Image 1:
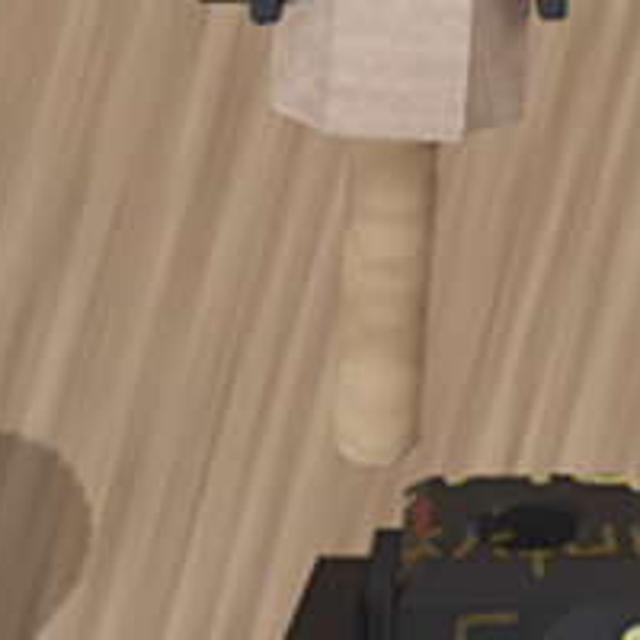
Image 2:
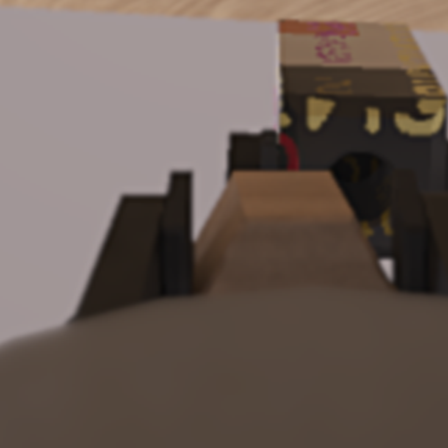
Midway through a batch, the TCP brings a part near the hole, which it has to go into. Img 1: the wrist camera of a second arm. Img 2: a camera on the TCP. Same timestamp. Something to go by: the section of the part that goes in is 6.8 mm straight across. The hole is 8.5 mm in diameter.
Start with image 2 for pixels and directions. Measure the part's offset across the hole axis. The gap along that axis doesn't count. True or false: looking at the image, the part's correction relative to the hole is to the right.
True

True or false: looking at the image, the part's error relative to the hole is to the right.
False

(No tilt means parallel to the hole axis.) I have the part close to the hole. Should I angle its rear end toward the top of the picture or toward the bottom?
Bottom

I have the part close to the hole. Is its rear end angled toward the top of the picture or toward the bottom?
Top
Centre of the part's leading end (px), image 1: [374, 453]
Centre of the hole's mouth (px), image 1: [526, 521]
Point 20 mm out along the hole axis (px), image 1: [526, 274]
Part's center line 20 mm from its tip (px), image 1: [391, 199]
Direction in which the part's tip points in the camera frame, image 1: [-0.07, 0.99, 0.13]
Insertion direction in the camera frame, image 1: [0.00, 0.98, 0.18]
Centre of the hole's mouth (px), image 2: [360, 188]
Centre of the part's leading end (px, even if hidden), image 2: [261, 198]
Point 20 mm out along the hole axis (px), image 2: [370, 236]
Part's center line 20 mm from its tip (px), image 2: [275, 240]
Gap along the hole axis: 0.0058 m
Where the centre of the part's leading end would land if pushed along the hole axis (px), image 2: [262, 186]
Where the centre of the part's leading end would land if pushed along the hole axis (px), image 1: [375, 524]

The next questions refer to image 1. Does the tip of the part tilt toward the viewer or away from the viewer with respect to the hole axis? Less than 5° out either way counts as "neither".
neither
